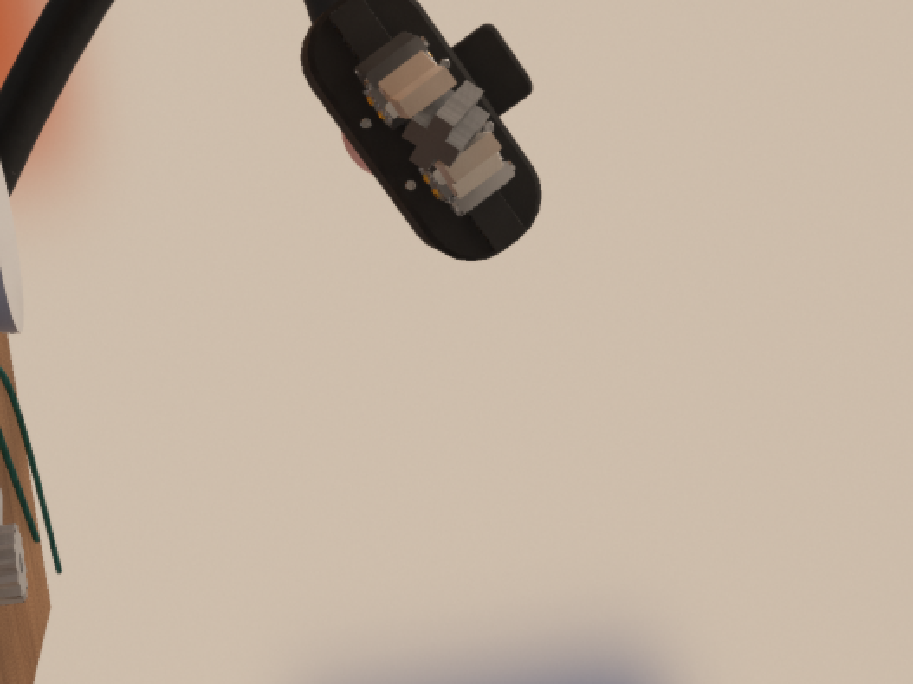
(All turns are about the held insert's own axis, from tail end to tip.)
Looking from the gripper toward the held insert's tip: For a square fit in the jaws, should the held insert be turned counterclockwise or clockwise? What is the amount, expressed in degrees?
counterclockwise, 24°

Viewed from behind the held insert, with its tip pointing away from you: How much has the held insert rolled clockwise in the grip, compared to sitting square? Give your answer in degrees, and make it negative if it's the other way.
24

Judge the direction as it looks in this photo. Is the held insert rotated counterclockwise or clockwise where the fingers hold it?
counterclockwise

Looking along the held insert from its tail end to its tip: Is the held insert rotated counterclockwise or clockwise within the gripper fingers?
clockwise
